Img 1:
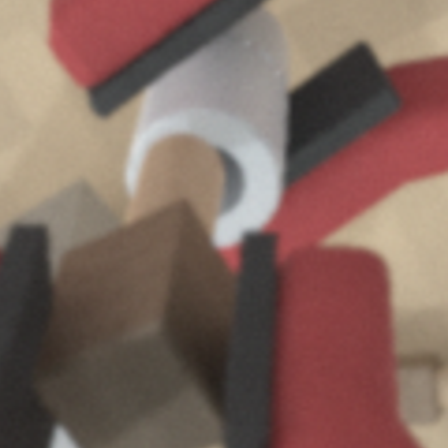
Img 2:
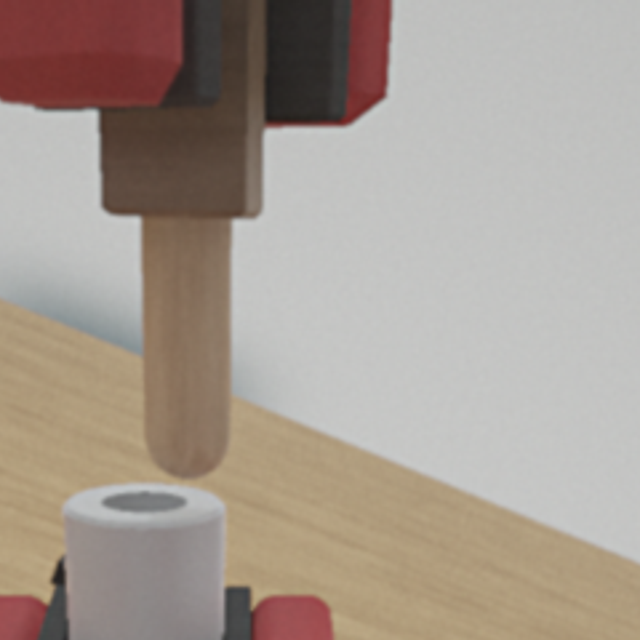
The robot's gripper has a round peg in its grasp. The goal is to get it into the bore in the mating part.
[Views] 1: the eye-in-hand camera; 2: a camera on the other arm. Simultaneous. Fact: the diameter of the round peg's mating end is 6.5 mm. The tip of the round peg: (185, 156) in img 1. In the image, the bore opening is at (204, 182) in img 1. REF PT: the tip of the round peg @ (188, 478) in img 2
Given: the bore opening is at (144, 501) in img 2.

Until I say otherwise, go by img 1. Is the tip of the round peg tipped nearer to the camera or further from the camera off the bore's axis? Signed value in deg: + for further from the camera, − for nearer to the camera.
-1
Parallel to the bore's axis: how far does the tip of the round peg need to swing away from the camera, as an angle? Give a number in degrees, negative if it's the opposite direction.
1
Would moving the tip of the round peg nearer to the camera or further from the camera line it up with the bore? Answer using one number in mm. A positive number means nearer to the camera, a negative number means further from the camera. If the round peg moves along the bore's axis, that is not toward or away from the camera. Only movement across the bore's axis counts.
-3
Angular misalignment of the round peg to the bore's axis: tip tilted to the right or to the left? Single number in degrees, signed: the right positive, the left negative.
0
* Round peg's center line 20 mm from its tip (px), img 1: (158, 290)
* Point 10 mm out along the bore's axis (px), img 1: (194, 243)
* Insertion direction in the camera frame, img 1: [0.03, -0.57, 0.82]
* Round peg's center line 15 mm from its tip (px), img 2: (186, 268)
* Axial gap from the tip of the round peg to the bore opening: 2 mm
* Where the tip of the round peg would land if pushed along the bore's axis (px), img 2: (188, 505)
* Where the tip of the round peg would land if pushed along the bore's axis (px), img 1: (187, 144)
